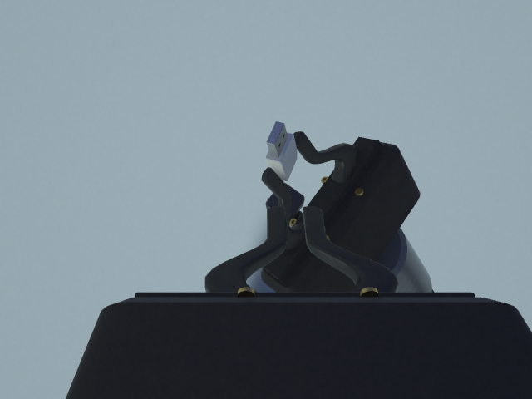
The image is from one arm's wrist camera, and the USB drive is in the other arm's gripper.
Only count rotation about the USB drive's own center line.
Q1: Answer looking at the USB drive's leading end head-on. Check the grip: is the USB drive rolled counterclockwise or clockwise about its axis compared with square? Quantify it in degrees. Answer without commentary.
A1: Counterclockwise, 15°
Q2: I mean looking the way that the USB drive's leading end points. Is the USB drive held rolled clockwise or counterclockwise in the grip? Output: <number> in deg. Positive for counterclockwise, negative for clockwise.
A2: -15
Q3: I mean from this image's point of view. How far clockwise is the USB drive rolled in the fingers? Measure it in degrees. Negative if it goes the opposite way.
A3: -15
